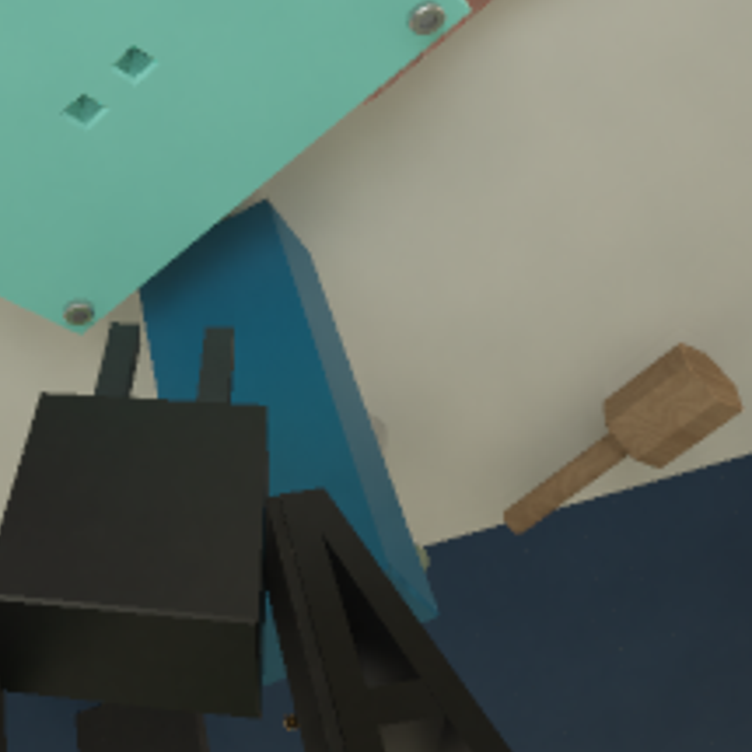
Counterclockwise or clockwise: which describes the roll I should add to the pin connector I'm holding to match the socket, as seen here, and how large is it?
Counterclockwise, 43°.
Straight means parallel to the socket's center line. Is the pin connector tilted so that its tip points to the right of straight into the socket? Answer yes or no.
yes
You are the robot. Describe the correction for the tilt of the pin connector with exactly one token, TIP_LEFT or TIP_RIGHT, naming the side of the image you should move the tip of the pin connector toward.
TIP_LEFT
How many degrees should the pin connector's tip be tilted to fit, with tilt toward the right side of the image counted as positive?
-14°
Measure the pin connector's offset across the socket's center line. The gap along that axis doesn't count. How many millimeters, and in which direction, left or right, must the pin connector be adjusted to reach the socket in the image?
2.1 mm, left
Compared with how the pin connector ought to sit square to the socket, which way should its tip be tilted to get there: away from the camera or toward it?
Toward it
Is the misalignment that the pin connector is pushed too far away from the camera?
Yes
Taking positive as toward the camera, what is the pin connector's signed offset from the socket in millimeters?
-2.0 mm
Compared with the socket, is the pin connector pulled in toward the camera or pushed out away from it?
Pushed out
